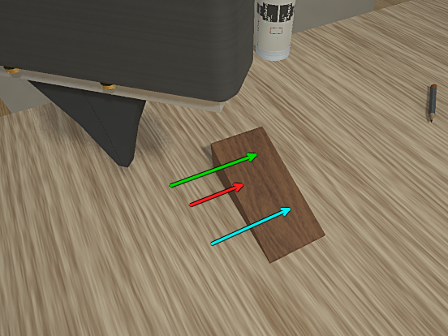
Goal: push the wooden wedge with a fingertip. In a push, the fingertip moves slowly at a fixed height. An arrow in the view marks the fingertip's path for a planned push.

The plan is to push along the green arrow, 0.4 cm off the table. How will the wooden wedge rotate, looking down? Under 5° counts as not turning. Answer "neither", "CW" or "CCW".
CW
